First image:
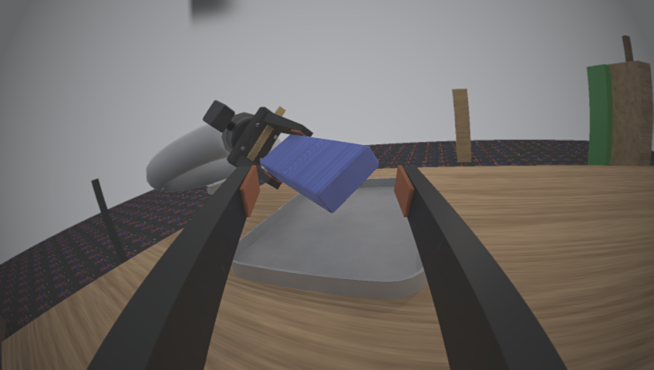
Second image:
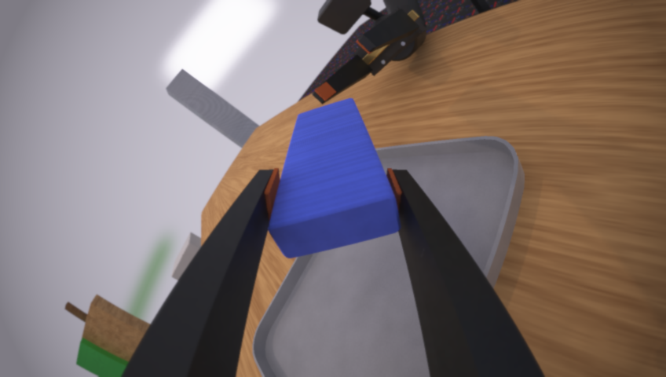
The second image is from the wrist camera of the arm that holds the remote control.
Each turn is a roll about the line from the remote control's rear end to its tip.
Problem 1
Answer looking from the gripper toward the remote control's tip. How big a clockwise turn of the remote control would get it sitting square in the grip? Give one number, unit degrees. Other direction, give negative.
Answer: +17
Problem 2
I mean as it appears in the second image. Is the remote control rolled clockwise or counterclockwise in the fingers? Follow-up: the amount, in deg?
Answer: 17° counterclockwise
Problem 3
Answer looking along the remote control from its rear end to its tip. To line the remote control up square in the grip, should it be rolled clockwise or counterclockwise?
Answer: clockwise
